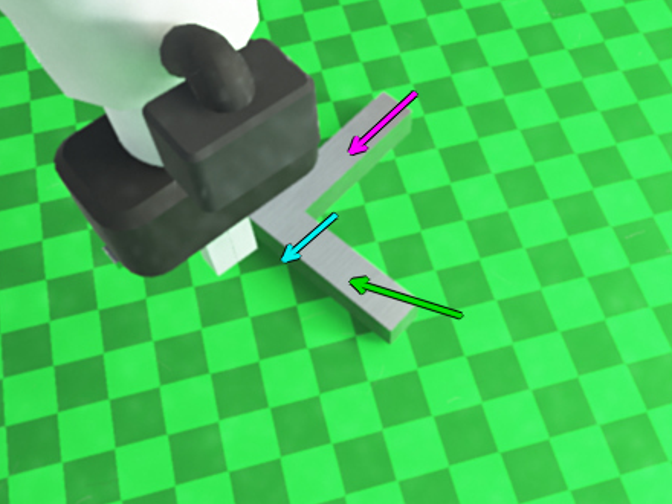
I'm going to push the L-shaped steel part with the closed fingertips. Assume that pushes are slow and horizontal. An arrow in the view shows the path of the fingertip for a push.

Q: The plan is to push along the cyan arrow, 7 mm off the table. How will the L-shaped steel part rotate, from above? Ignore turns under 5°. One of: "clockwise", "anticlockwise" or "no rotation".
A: no rotation
